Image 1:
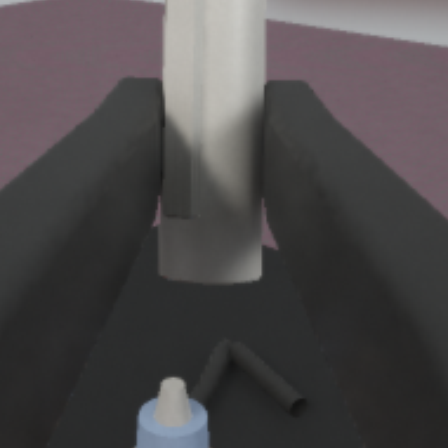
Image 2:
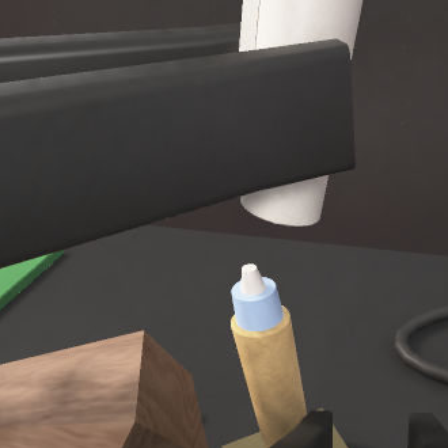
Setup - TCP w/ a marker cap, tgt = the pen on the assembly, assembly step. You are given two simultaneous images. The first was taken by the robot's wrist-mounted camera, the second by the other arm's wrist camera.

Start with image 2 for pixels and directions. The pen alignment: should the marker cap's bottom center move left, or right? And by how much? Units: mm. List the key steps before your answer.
Bottom at [281, 210], pen at [249, 268]
Gap along the axis ≈ 13.1 mm
Pushed straight on, it lands at [290, 270]
Its miss has a component of 40.3 px right
Scale that way ≈ 4.76 px/mm
Offset = 40.3 / 4.76 = 8.5 mm
=> 8.5 mm left

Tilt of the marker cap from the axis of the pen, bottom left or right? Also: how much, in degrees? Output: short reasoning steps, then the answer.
Bottom at [281, 210]
30 mm back along its center line: [309, 18]
If it were straight, that would be at [249, 13]
The difference has a component of 58.9 px right
At about 6.57 px/mm, that's 58.9 / 6.57 = 9.0 mm
Its top leans asin(9.0 / 30) = 17° that way, so its bottom points left
=> 17° left

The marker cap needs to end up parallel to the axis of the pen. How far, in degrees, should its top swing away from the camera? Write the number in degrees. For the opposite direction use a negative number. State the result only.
-2

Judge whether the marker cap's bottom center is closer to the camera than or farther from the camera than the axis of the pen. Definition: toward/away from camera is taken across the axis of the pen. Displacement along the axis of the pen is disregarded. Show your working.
Image 2: bottom at [281, 210], pen at [249, 268]
Image 1: bottom at [209, 275], pen at [173, 384]
Let g be the gap along the axis, d the offset away from image 2's camera, and s the offset to the right in image 2
s ≈ 8.5 mm
In image 2 it looks 9.4 mm out along the axis: 0.88 g + 0.48 d - 0.02 s = 9.4
In image 1 it looks 5.3 mm across the axis (right is positive): -0.98 d + 0.18 s = 5.3
Solving: g = 13.0 mm, d = -3.8 mm
=> Closer

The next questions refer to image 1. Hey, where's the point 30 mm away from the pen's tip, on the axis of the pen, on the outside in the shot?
[174, 185]

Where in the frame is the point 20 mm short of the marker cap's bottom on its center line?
[212, 138]

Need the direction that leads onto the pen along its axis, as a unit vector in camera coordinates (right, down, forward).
[-0.01, 0.97, 0.24]

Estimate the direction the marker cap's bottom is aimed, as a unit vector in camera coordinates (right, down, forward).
[-0.02, 1.00, -0.06]

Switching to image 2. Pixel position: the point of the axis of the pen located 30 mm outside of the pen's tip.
[213, 110]

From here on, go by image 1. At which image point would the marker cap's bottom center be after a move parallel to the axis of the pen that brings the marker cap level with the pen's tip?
[208, 355]
